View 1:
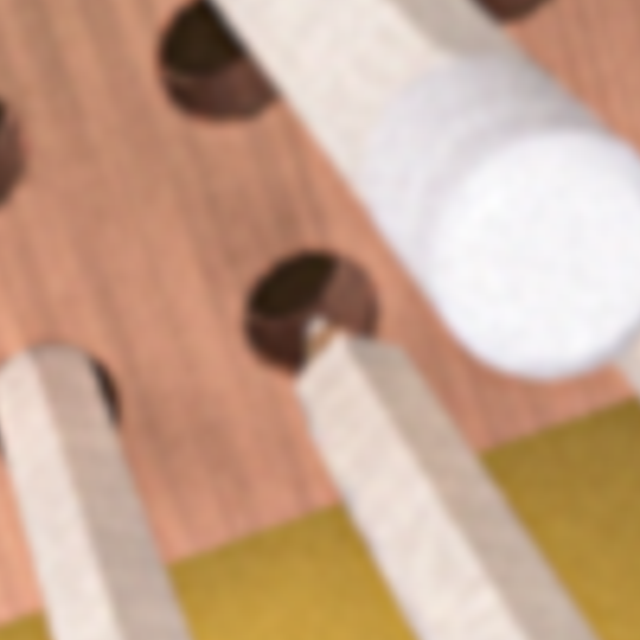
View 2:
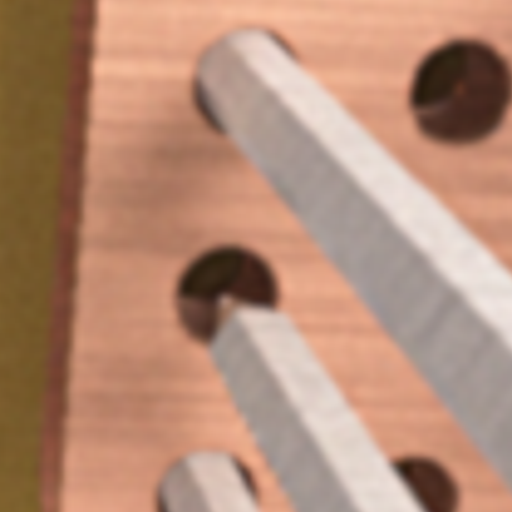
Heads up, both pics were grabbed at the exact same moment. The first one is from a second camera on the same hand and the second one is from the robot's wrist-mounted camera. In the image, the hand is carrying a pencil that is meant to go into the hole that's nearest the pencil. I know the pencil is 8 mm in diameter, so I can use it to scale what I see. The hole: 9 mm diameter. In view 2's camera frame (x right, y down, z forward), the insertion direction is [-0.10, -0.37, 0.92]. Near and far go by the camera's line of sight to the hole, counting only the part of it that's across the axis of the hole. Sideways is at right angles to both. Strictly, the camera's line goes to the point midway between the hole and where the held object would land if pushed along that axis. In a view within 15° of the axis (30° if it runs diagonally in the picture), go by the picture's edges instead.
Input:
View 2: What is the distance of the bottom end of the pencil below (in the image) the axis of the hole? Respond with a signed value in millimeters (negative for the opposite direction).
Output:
0.0
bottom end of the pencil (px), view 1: (317, 327)
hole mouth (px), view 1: (311, 316)
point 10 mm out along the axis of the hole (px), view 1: (338, 360)
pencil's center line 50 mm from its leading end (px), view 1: (479, 598)
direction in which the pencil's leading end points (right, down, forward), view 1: [-0.10, -0.37, 0.92]
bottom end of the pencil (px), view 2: (224, 302)
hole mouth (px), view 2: (227, 298)
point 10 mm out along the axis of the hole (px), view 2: (248, 332)
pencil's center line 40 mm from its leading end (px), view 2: (321, 459)
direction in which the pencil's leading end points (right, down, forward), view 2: [-0.10, -0.37, 0.92]
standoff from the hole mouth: 1.3 mm
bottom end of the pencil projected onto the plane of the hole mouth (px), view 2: (222, 298)
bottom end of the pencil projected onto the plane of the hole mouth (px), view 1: (314, 322)
